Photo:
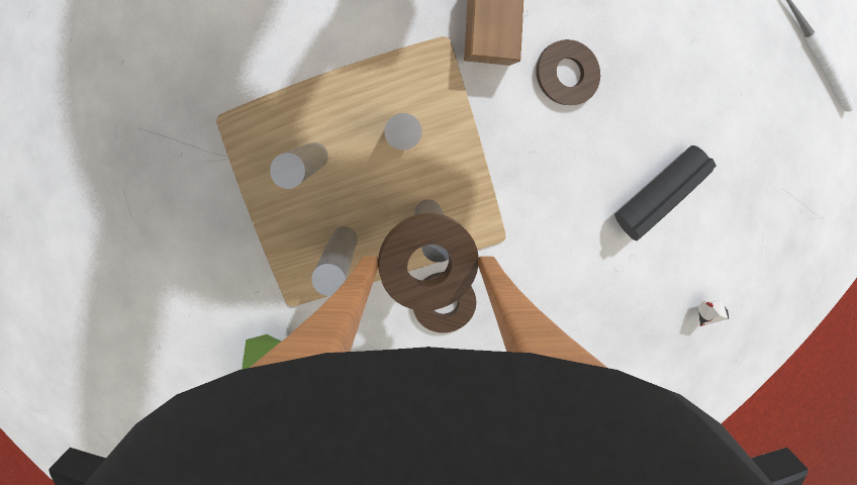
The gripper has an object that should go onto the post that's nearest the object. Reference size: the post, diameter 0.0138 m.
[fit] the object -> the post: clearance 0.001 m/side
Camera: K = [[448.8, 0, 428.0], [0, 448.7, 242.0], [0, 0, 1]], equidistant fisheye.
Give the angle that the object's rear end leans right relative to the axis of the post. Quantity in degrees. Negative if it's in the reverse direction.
6
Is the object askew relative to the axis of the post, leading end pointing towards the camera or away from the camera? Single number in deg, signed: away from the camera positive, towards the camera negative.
-5
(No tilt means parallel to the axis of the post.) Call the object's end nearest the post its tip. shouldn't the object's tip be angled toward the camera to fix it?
no
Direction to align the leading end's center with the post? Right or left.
right
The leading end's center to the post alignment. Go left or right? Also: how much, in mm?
5.7 mm right
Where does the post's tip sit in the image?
(439, 245)
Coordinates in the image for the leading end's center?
(427, 260)
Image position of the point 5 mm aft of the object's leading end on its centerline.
(429, 265)
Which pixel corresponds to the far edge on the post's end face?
(443, 261)
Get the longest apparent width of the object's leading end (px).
98
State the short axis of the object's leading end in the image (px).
89
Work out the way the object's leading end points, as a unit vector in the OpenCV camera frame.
[-0.19, -0.34, 0.92]
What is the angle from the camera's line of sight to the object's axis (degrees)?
25
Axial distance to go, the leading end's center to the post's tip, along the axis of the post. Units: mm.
15.6 mm
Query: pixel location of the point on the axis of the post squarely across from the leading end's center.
(443, 258)
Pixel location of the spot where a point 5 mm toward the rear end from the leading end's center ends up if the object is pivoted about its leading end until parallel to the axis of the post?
(428, 265)
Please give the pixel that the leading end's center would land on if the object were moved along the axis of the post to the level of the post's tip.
(424, 247)
